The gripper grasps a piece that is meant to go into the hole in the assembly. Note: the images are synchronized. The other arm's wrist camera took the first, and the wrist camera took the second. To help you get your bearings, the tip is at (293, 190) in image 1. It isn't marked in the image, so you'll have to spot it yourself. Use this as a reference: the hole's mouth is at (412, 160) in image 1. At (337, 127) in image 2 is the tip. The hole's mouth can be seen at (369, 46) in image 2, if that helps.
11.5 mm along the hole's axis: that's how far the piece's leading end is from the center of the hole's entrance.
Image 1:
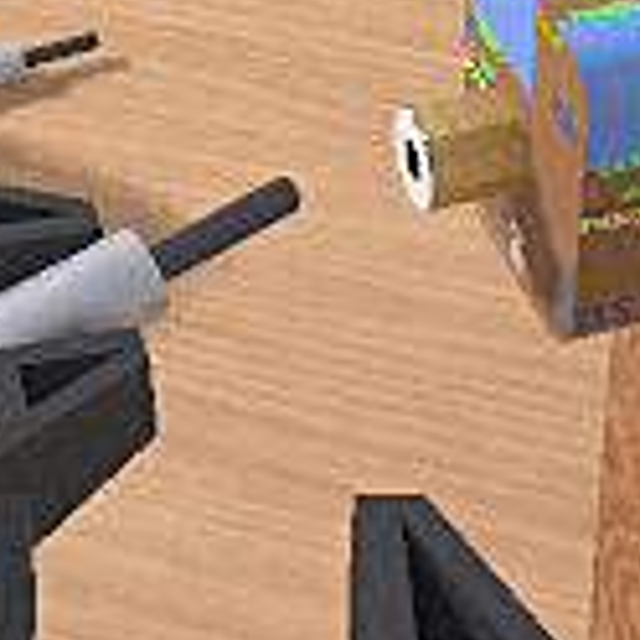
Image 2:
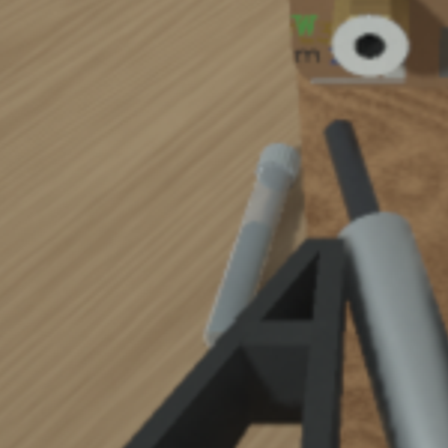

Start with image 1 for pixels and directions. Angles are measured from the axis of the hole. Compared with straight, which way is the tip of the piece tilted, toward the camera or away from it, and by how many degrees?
Away from the camera, 9°
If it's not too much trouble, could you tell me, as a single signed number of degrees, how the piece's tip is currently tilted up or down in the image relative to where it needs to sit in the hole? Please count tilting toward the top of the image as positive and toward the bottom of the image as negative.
+14°
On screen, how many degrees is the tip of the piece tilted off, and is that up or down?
14°, up
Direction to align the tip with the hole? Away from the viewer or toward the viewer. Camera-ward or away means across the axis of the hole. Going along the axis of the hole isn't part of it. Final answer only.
toward
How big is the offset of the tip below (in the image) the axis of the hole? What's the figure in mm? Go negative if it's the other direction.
0
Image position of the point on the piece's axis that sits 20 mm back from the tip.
(126, 281)
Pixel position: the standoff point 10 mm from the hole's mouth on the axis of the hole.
(319, 181)
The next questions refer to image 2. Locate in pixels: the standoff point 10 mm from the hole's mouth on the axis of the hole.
(367, 95)
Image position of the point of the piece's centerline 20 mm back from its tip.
(377, 254)
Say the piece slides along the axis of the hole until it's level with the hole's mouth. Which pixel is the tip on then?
(342, 69)
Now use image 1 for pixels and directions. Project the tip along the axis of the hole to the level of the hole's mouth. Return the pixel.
(398, 167)
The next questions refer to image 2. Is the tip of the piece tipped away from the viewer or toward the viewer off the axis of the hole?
toward
